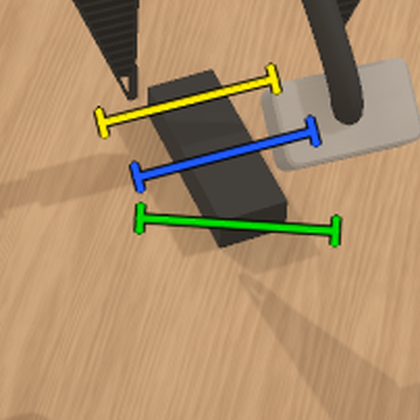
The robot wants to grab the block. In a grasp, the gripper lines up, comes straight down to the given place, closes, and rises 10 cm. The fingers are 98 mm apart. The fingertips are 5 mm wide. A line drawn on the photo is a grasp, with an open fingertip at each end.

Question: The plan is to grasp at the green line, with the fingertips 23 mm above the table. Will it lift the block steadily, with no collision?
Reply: No.
